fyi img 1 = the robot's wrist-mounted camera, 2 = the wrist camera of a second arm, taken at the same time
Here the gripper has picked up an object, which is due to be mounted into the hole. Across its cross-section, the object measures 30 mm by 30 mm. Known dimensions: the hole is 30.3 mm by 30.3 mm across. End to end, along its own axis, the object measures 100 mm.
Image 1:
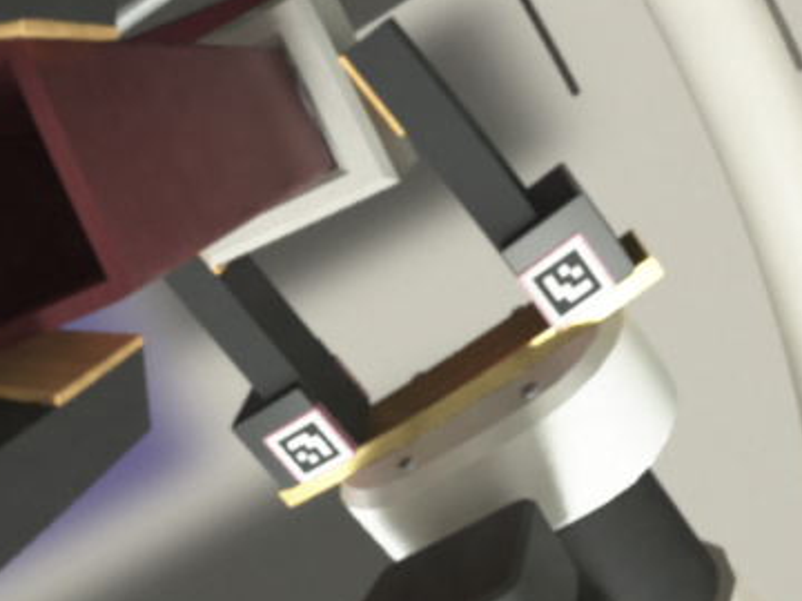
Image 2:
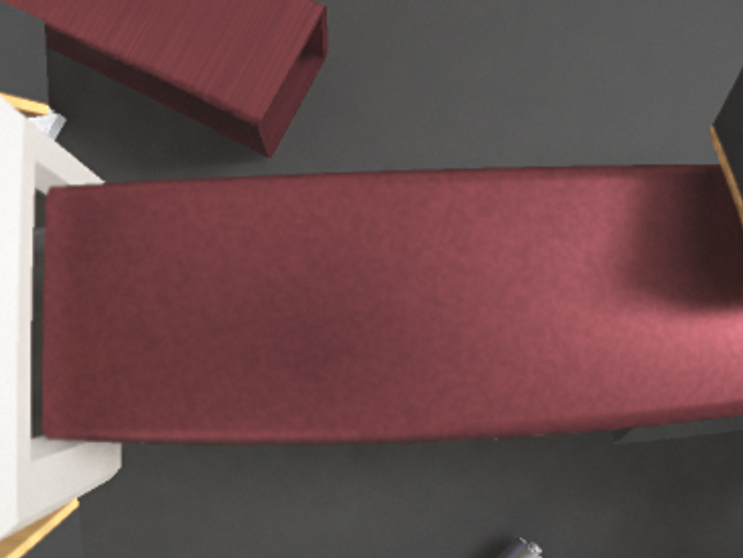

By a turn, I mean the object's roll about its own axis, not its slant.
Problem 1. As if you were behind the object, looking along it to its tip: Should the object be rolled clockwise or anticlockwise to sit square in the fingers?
Clockwise
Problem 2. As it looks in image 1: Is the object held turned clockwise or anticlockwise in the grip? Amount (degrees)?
Anticlockwise, 23°
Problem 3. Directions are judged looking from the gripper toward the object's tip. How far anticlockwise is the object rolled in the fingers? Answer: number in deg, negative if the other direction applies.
+23
